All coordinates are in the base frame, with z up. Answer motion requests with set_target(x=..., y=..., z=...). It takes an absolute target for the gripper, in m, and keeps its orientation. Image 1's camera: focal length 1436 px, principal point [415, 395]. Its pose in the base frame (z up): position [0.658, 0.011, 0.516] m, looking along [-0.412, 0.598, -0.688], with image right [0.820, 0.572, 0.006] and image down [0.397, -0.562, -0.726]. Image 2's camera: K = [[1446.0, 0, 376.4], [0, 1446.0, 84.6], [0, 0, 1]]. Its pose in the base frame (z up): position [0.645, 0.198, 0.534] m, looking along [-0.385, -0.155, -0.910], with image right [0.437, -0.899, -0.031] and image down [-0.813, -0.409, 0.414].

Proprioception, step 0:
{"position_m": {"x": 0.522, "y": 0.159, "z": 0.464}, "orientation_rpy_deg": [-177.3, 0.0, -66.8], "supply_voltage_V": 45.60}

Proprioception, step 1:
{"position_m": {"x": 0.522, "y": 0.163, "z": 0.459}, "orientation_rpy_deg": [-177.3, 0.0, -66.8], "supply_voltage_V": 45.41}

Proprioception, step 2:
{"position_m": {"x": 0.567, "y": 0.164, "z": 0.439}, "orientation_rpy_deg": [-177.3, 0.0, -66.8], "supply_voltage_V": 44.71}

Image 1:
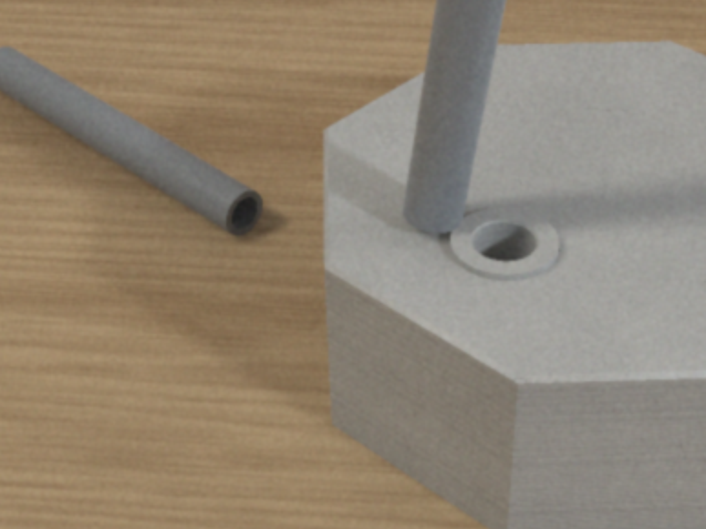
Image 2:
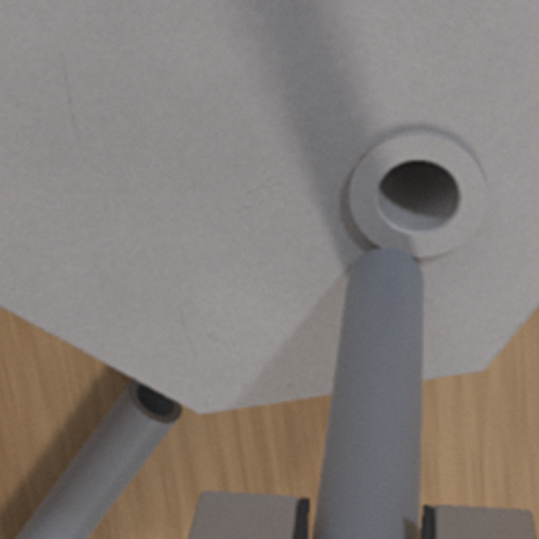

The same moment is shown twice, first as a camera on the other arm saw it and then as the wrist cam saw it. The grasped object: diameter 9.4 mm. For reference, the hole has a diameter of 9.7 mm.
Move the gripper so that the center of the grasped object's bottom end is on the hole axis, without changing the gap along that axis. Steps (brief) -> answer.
Now at {"x": 0.567, "y": 0.164, "z": 0.439}
Move by {"x": 0.012, "y": 0.002, "z": 0.000}
x: 0.567 + 0.012 = 0.579
y: 0.164 + 0.002 = 0.166
z: 0.439 + 0.000 = 0.439
=> set_target(x=0.579, y=0.166, z=0.439)
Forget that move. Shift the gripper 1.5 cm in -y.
set_target(x=0.567, y=0.149, z=0.439)
